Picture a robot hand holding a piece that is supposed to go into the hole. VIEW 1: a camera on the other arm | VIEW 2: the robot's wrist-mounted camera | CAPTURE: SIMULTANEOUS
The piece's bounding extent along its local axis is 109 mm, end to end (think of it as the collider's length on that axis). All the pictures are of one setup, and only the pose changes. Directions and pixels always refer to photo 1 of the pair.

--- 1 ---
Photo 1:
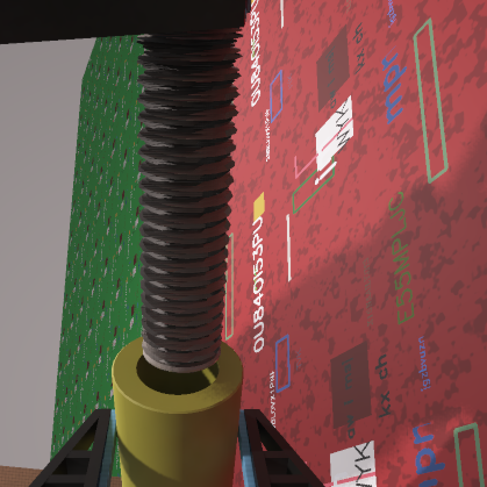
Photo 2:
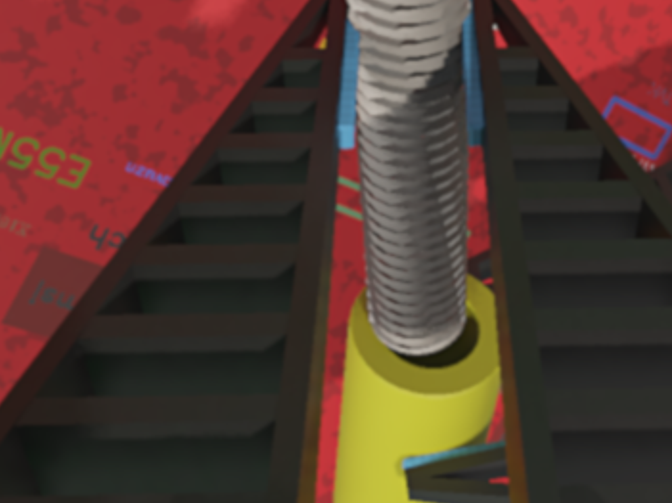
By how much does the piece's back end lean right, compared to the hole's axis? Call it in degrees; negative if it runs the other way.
1

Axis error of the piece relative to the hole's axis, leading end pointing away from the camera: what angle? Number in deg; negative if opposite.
-6

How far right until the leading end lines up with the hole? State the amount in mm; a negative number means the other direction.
-0.9
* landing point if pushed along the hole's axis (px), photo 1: [181, 360]

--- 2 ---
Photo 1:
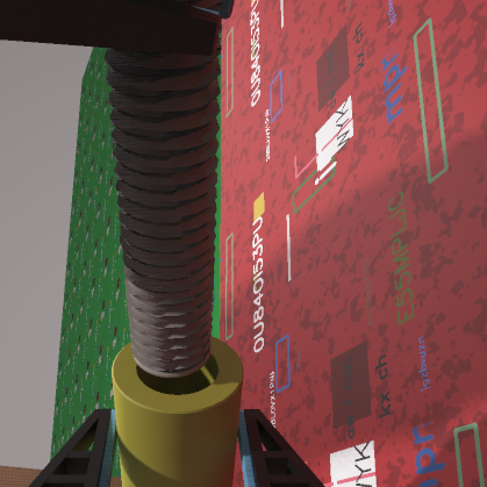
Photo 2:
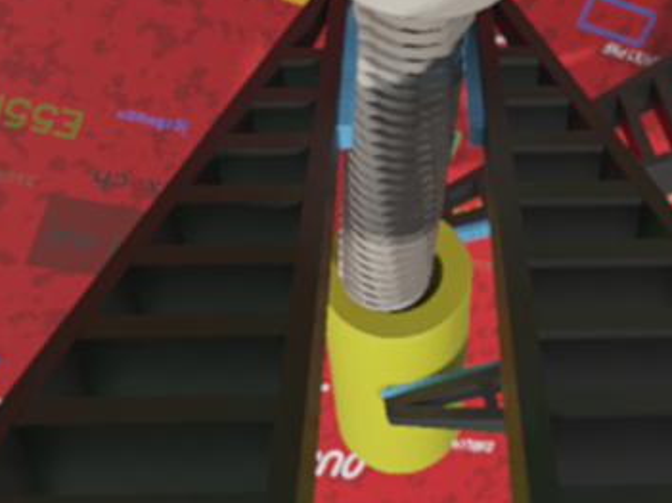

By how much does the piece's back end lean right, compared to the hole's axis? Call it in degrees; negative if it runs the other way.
-1

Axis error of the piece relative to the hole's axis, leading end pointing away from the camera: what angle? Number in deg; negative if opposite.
5

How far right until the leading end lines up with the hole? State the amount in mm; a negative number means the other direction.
1.5
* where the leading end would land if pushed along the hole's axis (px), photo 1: [171, 361]

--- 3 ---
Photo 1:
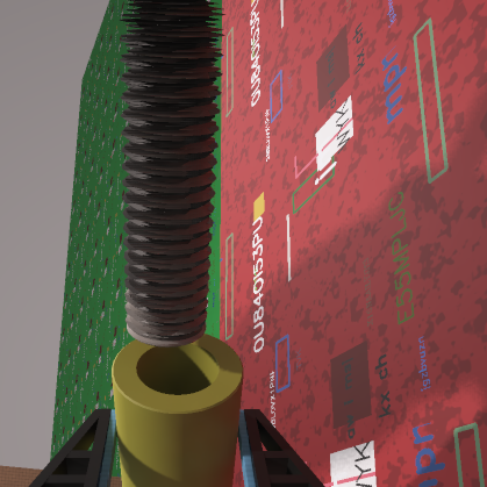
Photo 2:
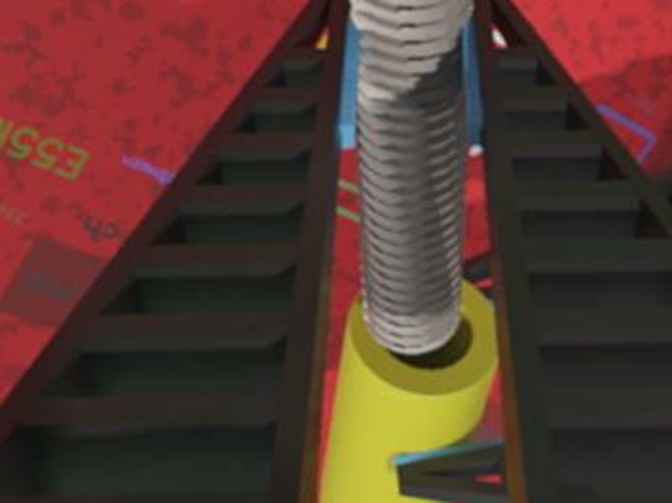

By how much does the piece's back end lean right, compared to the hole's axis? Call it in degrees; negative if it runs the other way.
2

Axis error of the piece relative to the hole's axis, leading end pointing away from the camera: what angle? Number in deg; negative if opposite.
-8

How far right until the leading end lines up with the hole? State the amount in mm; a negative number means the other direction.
2.8
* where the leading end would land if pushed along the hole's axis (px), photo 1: [166, 356]

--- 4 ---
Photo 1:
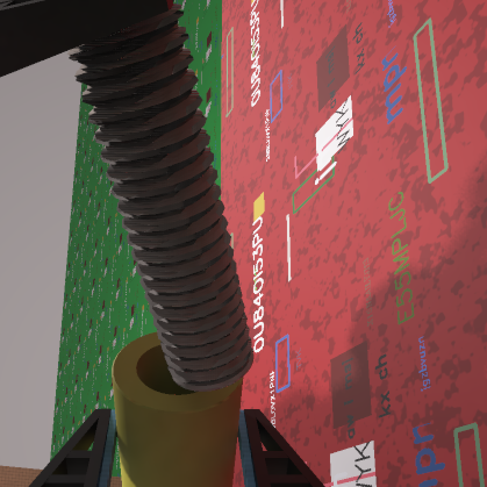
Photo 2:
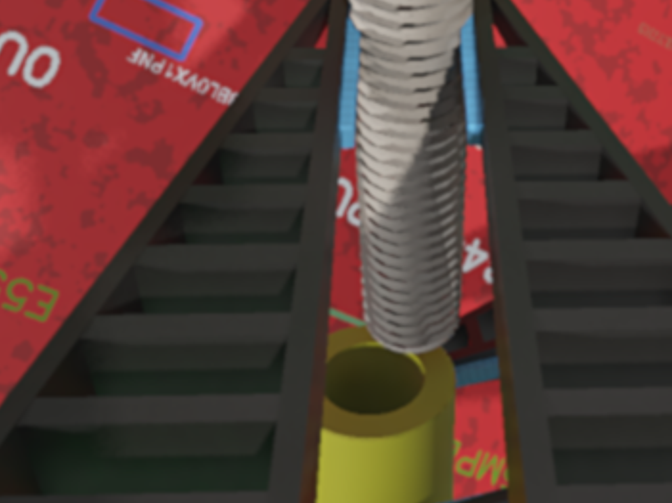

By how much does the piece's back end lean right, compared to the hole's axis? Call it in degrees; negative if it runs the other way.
-14

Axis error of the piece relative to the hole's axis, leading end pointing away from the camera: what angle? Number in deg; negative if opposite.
-2

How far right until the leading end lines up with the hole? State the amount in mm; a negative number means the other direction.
-8.3
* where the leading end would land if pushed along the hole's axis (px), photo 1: [211, 391]
